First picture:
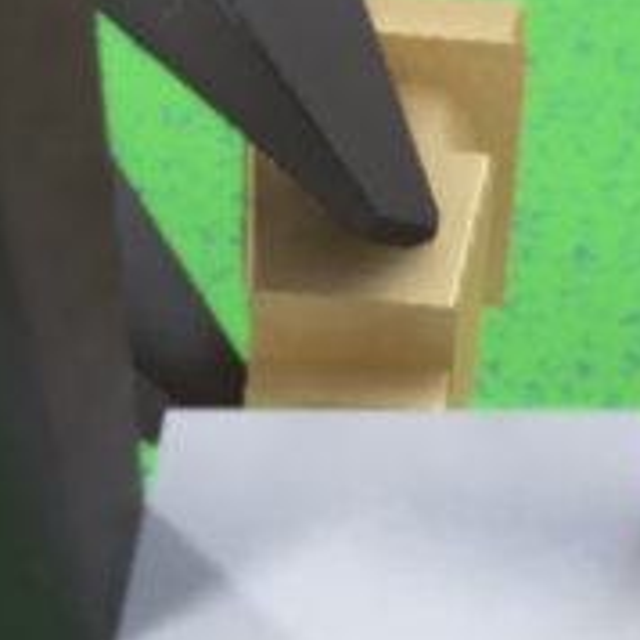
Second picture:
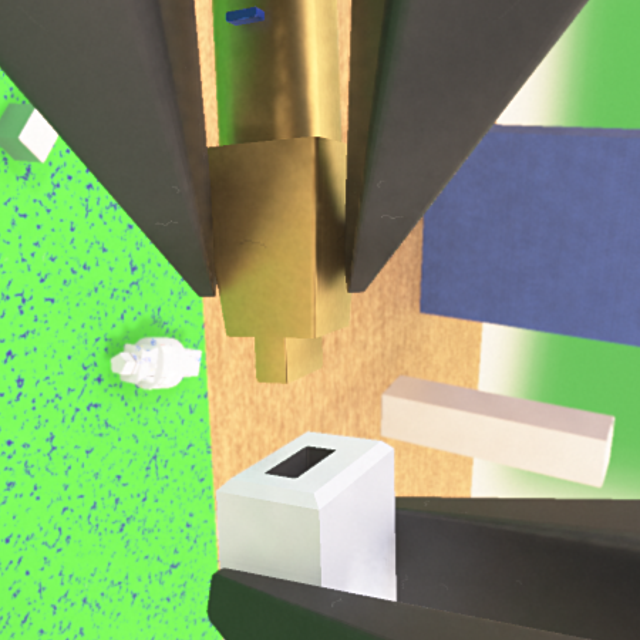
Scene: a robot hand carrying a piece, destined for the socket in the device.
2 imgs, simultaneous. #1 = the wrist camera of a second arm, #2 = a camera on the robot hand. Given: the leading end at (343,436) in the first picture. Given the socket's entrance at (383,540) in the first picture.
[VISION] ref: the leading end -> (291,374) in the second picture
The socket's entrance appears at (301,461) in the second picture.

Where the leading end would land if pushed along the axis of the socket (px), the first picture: (338,537)
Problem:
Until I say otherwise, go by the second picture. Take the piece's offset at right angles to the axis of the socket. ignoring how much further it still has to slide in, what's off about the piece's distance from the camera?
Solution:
it's too close
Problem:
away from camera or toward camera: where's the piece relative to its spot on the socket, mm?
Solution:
toward camera, 2 mm
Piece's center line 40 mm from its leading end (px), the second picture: (277,47)
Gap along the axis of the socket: 12 mm
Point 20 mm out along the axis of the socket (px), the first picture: (385,380)
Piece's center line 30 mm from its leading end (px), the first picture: (367,257)
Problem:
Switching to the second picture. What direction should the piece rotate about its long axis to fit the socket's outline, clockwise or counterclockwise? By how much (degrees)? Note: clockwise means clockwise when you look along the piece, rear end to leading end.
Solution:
Clockwise, 4°
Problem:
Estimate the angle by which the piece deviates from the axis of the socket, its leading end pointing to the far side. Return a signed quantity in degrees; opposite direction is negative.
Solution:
-2
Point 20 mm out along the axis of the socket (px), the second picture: (296,308)
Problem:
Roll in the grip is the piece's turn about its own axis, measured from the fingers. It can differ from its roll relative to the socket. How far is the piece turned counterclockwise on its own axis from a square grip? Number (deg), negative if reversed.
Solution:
-25
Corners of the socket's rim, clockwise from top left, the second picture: (263,473), (306,445), (337,449), (296,479)
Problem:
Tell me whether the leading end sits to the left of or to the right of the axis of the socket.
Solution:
Left
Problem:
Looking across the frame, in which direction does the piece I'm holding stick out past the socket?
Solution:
To the left.
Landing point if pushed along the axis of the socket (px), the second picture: (294,467)
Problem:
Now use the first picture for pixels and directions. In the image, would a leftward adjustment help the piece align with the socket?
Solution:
No
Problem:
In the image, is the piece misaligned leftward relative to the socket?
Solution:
Yes
